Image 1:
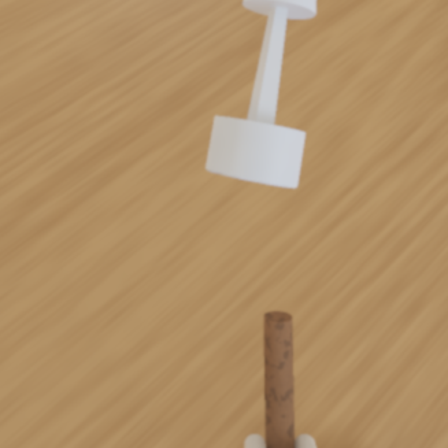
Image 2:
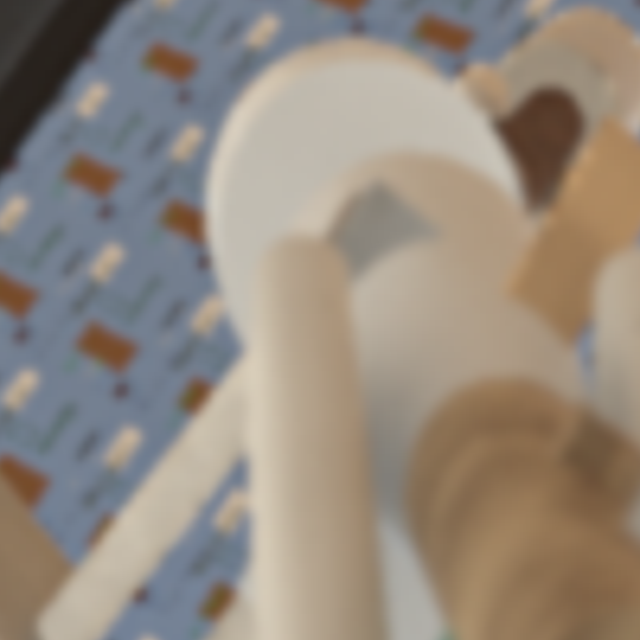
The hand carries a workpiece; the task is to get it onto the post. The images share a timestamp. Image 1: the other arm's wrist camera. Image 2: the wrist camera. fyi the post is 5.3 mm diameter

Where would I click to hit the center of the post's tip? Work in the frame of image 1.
(277, 316)
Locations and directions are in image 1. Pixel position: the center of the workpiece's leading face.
(250, 178)
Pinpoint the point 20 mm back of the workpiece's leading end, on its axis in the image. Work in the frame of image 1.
(268, 71)
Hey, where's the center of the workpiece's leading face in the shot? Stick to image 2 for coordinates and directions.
(355, 208)
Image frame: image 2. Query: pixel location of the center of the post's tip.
(491, 193)
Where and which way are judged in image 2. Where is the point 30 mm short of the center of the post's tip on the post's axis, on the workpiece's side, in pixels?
(442, 250)
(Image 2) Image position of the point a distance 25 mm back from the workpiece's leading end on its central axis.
(401, 295)
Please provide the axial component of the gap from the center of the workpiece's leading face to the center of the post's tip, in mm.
25.3
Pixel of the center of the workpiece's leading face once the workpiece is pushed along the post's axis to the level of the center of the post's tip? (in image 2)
(406, 166)
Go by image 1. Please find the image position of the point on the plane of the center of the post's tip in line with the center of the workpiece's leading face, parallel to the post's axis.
(252, 322)
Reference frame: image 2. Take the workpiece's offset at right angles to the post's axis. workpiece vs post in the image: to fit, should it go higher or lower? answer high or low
low
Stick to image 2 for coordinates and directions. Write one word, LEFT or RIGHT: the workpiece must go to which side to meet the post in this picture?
RIGHT
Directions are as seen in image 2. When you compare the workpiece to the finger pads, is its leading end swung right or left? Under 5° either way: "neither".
neither
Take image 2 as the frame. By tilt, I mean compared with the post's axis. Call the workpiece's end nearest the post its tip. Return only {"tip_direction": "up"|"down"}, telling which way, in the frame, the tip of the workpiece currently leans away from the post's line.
{"tip_direction": "up"}
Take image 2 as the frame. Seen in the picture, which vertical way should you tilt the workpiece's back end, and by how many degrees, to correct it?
Up, 3°
